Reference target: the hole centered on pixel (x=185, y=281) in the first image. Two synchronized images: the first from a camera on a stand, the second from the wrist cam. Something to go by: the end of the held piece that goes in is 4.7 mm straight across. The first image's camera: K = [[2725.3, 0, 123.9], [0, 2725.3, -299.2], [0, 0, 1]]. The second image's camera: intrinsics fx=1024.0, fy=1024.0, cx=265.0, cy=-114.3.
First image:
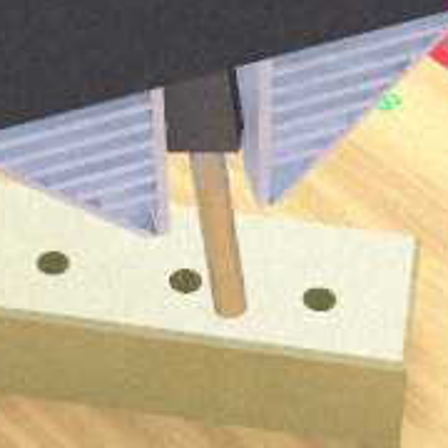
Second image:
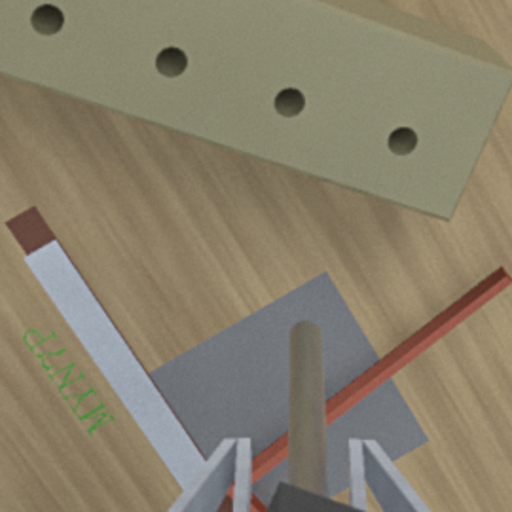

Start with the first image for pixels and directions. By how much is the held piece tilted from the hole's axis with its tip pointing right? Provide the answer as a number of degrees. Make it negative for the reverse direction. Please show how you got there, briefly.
Tip at (230, 305)
30 mm back along its center line: (206, 152)
If it were straight, that would be at (239, 143)
The difference has a component of 32.7 px left
At about 7.6 px/mm, that's 32.7 / 7.6 = 4.3 mm
Its back end leans asin(4.3 / 30) = 8° that way, so its tip points right
Final answer: 8

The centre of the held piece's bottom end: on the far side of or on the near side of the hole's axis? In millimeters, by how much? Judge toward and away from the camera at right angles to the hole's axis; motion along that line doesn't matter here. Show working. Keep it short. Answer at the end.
The first image: tip at (230, 305), hole at (185, 281)
The second image: tip at (305, 335), hole at (289, 102)
Let g be the gap along the axis, d the offset away from the first image's camera, and s the offset to the right in the first image
s ≈ 6.6 mm
In the first image it looks -3.0 mm out along the axis: 0.7 g + 0.71 d - 0.01 s = -3.0
In the second image it looks 31.4 mm out along the axis: 0.41 g - 0.74 d + 0.54 s = 31.4
Solving: g = 21.7 mm, d = -25.6 mm
Final answer: 25.6 mm to the near side

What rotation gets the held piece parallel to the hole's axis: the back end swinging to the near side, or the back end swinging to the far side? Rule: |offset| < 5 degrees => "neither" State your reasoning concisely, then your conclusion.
If it were straight, the held piece would be seen about 44° from end-on
It's seen about 42° from end-on
Its back end leans 44 - 42 = 2° to the near side, so its tip points to the far side
Final answer: neither

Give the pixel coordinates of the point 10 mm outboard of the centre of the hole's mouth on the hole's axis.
(187, 232)

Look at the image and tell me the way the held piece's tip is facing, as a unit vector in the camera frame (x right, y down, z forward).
[0.13, 0.80, 0.58]

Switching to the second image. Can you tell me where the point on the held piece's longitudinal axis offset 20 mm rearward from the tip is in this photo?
(307, 435)

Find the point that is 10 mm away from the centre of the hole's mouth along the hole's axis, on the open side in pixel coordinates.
(299, 128)

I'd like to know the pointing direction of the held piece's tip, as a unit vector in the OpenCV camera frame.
[0.03, -0.20, 0.98]

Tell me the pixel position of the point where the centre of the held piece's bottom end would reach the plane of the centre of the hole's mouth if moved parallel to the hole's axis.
(284, 254)

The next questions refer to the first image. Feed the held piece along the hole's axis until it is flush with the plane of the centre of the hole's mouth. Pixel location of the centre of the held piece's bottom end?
(224, 414)
